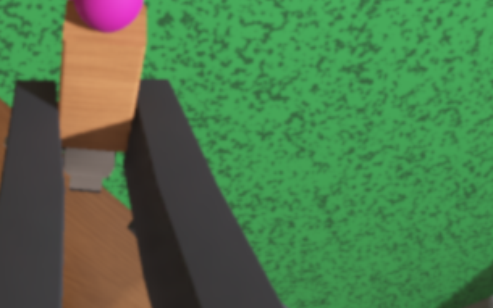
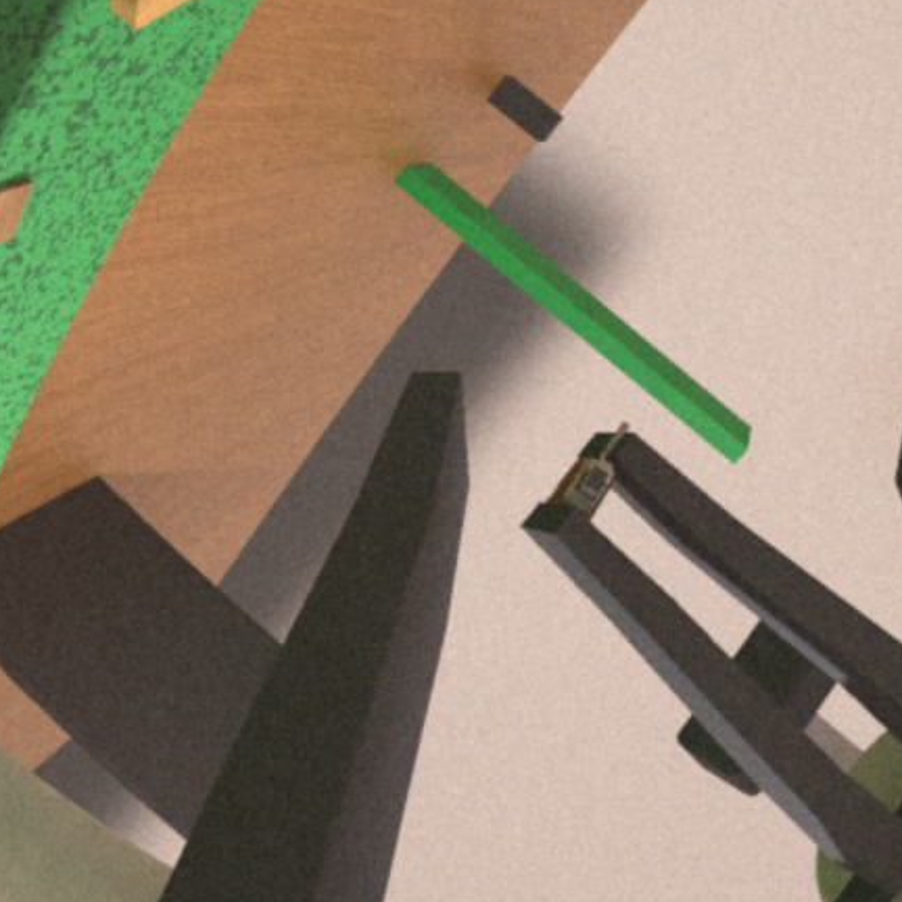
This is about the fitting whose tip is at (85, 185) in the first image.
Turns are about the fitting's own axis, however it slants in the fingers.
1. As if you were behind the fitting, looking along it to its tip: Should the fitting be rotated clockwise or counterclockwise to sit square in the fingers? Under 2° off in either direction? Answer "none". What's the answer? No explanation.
counterclockwise

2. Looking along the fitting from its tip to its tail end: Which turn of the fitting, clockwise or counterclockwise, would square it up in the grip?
clockwise

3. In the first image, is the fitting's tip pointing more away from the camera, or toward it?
away

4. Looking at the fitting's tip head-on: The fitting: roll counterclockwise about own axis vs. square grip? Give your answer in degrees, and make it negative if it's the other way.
6.7

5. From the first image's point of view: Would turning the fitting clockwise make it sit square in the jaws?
no
